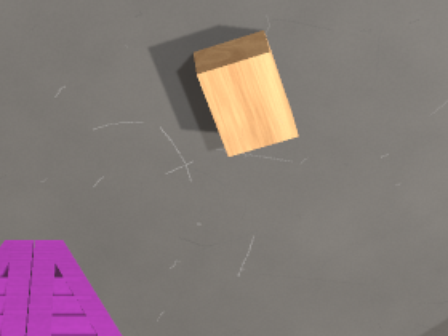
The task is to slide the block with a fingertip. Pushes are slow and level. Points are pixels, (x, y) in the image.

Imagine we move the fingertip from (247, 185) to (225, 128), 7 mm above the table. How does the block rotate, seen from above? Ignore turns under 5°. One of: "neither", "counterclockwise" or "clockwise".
clockwise
